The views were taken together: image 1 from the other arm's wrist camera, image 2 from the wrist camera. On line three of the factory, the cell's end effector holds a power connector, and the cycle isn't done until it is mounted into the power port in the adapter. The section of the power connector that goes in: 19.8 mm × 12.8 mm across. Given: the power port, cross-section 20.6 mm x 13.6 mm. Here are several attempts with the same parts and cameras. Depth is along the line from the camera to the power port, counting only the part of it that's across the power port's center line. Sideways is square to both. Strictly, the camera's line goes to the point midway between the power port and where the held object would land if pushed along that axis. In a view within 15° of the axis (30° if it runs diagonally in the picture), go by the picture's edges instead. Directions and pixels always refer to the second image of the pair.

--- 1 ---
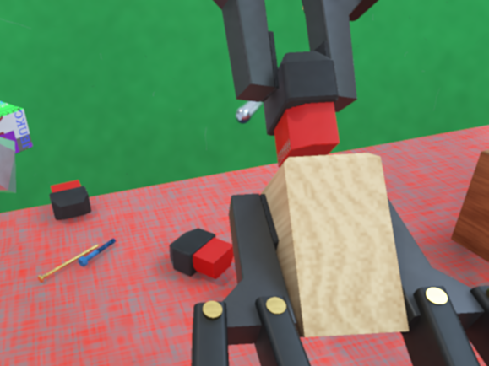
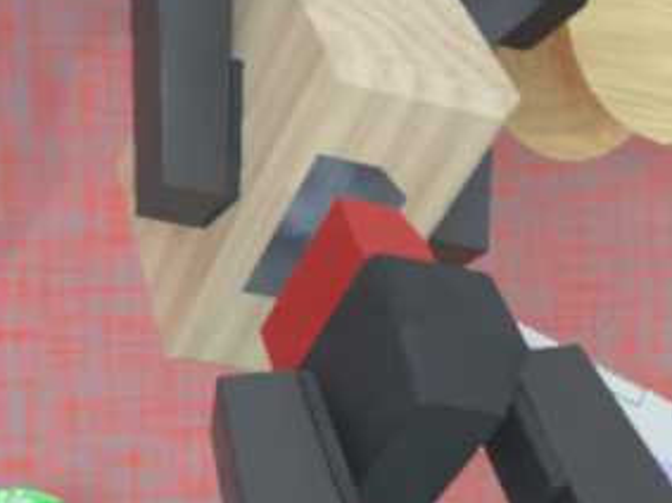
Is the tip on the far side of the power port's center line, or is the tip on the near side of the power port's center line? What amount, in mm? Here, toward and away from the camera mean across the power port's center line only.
Far side, 0.3 mm
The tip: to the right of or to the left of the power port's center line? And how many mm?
Right, 0.1 mm
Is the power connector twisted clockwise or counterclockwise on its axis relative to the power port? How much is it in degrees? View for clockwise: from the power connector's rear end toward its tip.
0 deg
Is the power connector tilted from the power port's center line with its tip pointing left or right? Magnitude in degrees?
0 deg
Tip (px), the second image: (344, 274)
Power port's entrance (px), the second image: (328, 236)
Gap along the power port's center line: 7.0 mm

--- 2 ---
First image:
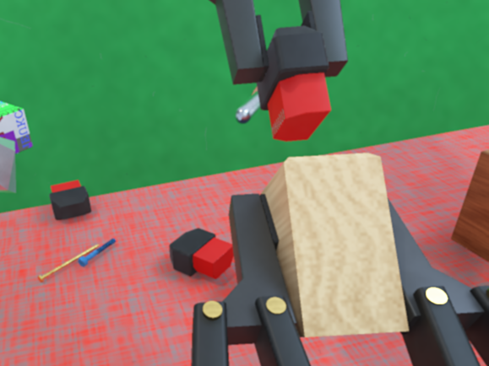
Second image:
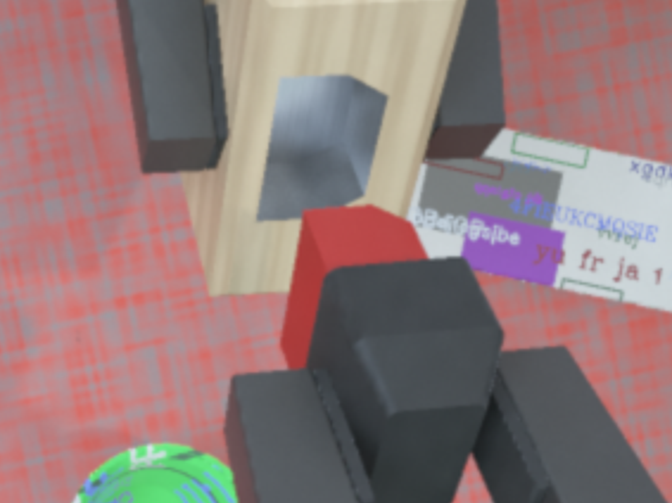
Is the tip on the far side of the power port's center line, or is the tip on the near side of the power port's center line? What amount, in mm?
Far side, 3.8 mm
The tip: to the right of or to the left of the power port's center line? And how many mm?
Left, 2.3 mm
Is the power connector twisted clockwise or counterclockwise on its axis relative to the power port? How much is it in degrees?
Counterclockwise, 1 deg
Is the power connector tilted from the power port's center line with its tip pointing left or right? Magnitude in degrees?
Left, 2 deg
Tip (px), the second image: (344, 274)
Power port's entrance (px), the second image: (321, 150)
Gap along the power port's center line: 18.8 mm

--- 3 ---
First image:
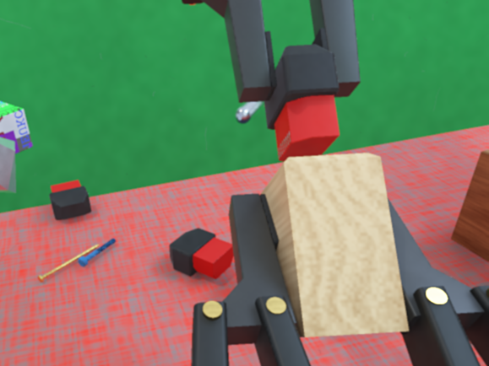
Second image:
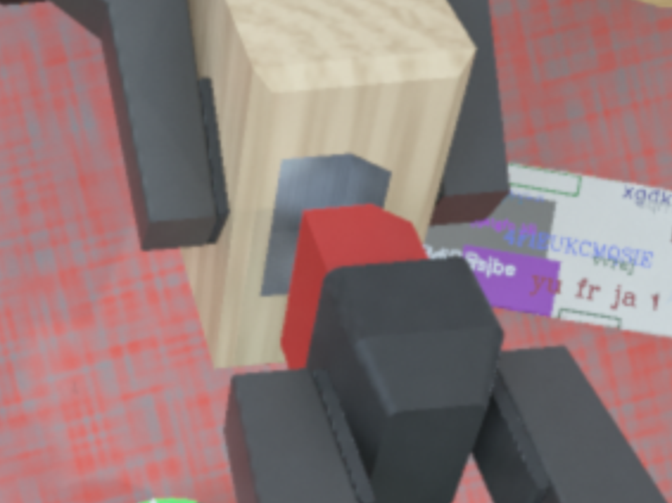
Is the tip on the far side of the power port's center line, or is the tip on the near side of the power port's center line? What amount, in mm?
0.0 mm
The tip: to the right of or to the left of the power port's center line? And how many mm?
0.0 mm
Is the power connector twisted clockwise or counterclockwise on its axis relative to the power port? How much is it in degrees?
0 deg
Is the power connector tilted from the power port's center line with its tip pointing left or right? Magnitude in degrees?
0 deg
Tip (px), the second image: (344, 274)
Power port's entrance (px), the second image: (325, 226)
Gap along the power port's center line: 9.1 mm

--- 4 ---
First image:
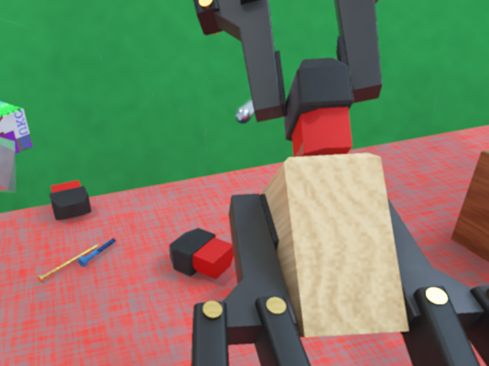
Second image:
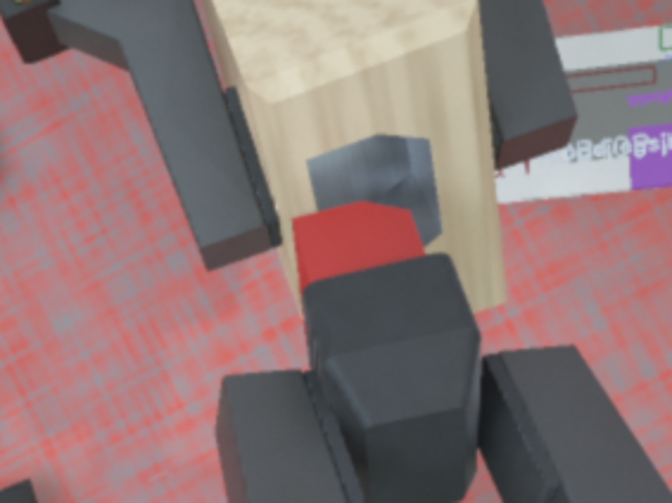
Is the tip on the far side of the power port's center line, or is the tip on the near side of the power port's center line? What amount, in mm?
Far side, 1.4 mm
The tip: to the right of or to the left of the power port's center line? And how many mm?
Left, 5.1 mm
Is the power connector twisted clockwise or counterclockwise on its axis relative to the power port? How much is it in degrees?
Clockwise, 5 deg
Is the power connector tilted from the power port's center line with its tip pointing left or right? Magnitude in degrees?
Right, 3 deg
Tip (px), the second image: (353, 268)
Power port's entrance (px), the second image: (378, 207)
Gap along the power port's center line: 6.2 mm
